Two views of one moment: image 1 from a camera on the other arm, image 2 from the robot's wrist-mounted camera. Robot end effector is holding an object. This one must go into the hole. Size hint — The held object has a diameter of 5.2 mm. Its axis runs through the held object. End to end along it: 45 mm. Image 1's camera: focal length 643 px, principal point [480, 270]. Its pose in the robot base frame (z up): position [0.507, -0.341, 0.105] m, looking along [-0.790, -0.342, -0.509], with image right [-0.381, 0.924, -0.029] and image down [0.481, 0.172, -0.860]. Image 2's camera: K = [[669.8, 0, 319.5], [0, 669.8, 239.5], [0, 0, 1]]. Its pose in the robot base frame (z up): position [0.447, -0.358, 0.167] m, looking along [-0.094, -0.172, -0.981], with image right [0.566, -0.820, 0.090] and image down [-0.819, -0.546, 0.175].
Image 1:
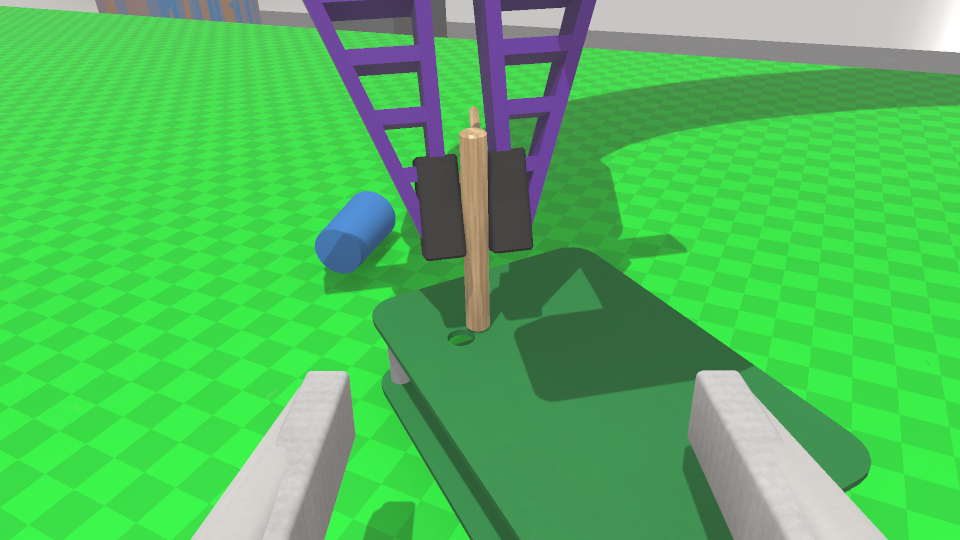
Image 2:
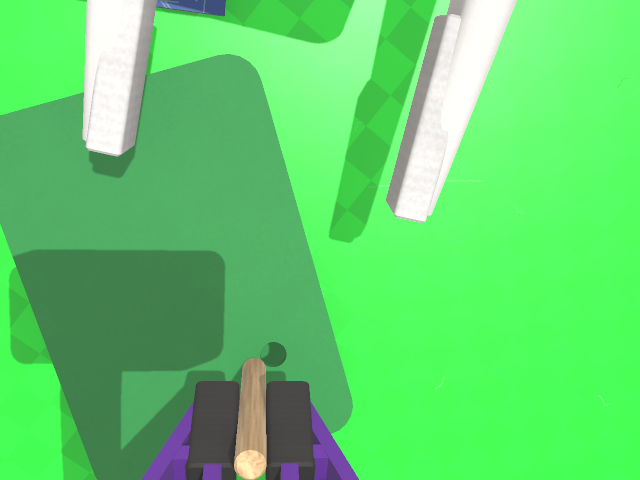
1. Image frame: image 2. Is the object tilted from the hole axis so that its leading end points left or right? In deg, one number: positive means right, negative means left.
0
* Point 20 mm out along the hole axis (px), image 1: [456, 257]
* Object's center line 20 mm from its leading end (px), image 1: [476, 247]
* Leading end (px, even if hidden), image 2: [254, 368]
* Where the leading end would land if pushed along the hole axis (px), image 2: [254, 367]
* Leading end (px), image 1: [478, 326]
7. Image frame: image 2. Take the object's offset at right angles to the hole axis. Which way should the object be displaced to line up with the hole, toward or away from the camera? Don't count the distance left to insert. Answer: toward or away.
toward
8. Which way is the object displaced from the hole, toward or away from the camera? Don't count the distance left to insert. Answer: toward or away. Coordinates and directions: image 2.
away
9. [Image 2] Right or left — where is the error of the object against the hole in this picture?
Left
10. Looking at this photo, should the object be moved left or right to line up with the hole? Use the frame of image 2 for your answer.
It should be moved right.
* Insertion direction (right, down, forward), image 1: [0.03, 0.86, 0.51]
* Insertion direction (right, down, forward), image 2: [-0.09, -0.17, 0.98]
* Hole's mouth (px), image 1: [461, 337]
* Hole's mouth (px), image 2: [273, 354]
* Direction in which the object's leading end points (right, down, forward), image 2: [-0.08, -0.17, 0.98]
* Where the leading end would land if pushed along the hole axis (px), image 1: [478, 326]
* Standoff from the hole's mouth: 0 mm
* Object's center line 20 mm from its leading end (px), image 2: [252, 404]
